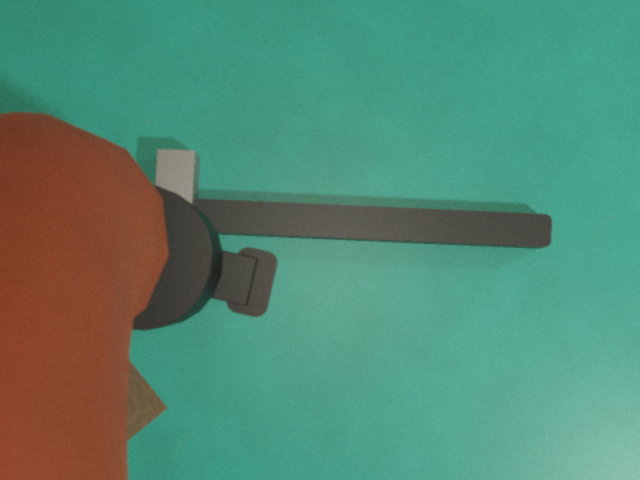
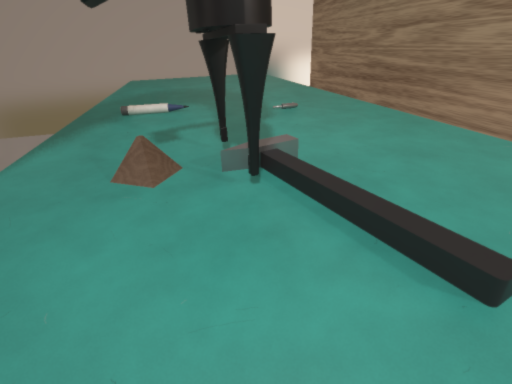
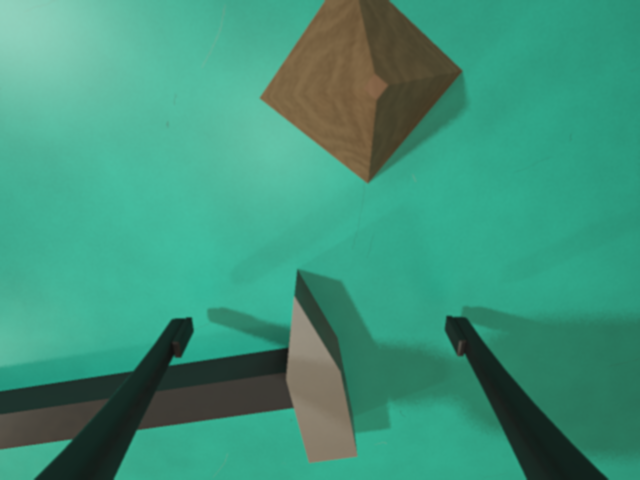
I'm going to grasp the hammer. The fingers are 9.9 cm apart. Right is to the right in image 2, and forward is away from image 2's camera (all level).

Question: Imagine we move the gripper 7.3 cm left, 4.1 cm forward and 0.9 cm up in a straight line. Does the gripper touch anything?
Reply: No
